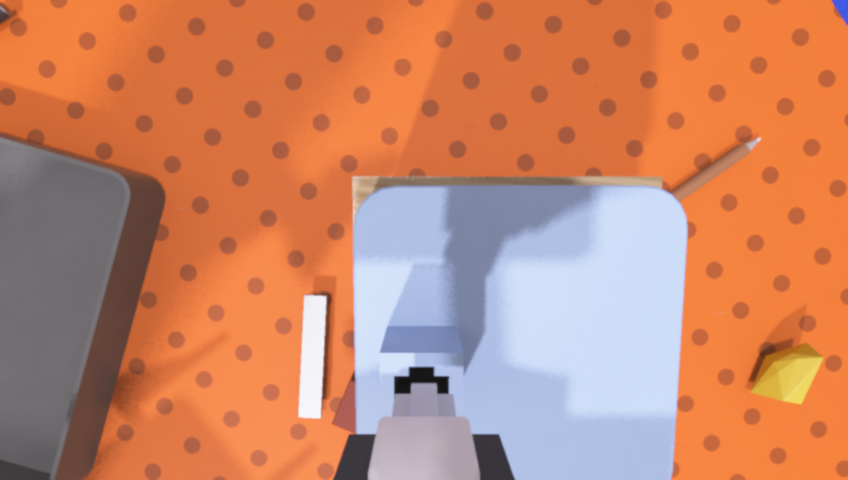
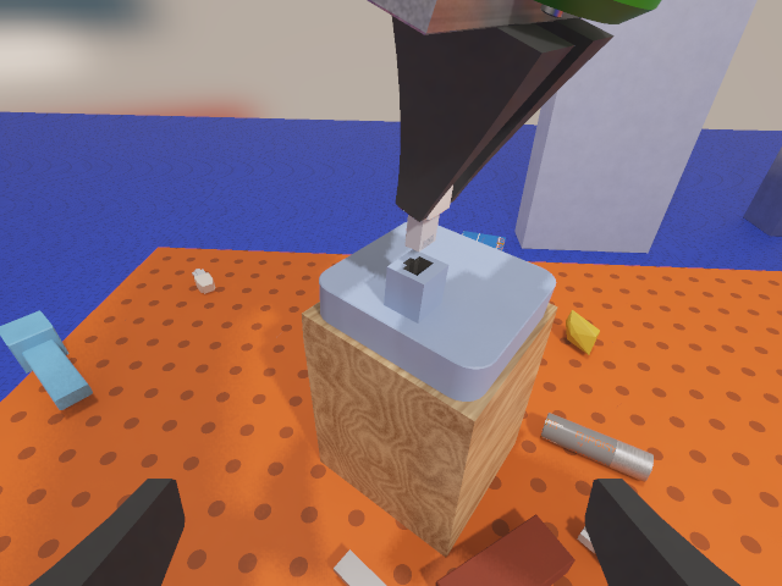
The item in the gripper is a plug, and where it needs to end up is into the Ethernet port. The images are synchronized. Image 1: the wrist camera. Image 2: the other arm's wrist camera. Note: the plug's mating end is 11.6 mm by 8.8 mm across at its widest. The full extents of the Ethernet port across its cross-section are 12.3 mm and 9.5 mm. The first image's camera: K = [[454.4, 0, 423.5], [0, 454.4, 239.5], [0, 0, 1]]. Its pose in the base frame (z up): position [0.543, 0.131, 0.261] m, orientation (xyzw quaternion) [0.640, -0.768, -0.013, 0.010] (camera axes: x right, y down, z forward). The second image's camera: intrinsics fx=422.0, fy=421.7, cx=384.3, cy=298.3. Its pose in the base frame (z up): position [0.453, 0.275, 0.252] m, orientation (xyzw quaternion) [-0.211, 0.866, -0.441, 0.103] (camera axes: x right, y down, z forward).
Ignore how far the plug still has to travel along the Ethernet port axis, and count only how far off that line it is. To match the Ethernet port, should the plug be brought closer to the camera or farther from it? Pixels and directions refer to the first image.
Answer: Farther
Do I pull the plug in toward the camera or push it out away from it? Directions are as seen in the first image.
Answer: Push it out away from the camera, 1 mm.
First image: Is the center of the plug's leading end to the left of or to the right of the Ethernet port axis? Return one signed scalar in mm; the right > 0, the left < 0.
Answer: +1
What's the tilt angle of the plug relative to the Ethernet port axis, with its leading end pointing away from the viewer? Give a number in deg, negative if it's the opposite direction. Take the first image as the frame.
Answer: 0
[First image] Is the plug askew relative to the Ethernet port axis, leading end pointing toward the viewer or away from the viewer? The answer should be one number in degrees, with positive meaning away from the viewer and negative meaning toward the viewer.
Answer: 0
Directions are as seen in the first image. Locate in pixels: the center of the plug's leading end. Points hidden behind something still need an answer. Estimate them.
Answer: [424, 409]
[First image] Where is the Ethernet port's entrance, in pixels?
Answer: [421, 392]
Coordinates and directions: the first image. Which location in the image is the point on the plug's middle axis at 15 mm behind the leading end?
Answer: [424, 451]
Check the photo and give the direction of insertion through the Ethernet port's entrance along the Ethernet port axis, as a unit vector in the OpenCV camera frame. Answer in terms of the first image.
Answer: [0.00, -0.11, 0.99]
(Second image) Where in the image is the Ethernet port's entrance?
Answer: [418, 265]
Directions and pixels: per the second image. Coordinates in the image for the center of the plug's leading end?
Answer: [420, 243]
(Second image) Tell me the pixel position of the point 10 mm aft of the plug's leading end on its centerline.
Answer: [423, 221]
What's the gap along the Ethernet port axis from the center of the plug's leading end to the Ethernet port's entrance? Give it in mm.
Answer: 10 mm
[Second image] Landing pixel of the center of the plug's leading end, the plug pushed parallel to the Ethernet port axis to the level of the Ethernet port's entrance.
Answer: [417, 264]
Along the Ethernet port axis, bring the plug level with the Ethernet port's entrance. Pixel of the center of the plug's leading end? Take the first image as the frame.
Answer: [424, 388]
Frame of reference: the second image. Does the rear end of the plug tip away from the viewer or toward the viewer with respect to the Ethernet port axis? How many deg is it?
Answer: 0°
